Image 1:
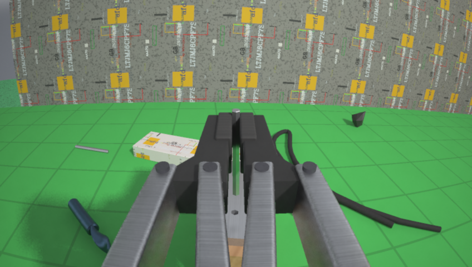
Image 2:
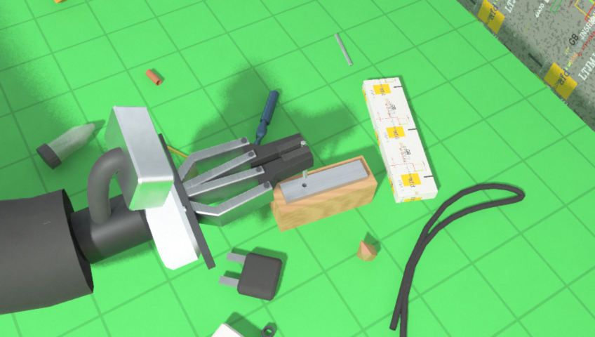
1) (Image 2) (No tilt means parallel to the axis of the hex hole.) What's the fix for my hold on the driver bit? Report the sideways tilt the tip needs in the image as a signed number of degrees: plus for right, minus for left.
-6°

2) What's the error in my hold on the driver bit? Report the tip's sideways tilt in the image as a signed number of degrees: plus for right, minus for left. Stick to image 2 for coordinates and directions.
6°
